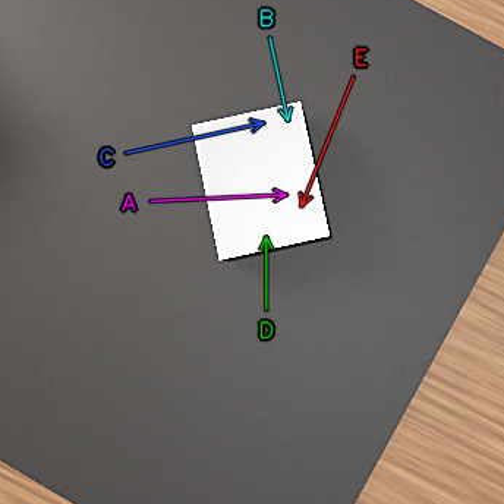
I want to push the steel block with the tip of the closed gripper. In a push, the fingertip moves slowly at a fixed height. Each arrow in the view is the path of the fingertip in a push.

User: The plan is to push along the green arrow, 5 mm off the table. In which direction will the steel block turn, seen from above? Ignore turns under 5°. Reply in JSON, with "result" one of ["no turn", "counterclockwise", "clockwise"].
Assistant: {"result": "no turn"}
